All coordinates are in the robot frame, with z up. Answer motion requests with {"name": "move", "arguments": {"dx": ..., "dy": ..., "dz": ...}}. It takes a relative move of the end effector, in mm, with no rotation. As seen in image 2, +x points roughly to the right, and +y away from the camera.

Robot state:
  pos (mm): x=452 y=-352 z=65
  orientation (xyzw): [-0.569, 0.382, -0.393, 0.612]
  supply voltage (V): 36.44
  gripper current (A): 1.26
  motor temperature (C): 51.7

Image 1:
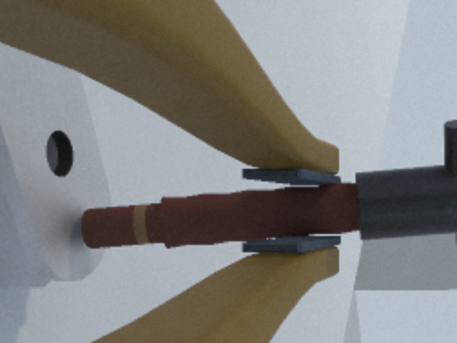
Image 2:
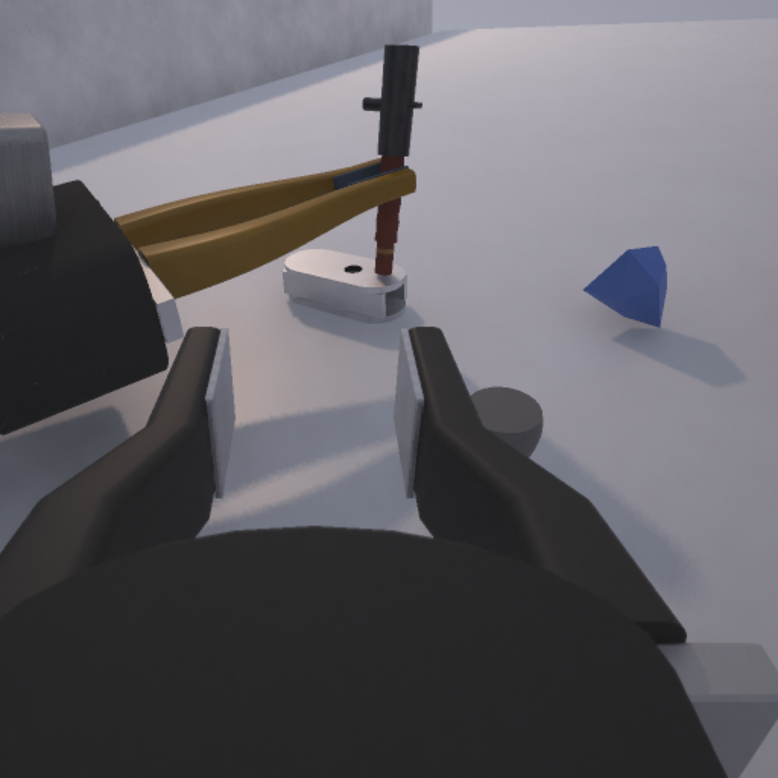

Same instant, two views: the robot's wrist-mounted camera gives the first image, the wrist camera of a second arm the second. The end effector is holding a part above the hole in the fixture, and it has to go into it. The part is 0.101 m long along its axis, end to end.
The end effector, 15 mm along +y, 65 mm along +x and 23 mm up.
{"name": "move", "arguments": {"dx": 65, "dy": 15, "dz": 23}}
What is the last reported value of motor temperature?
51.7 C
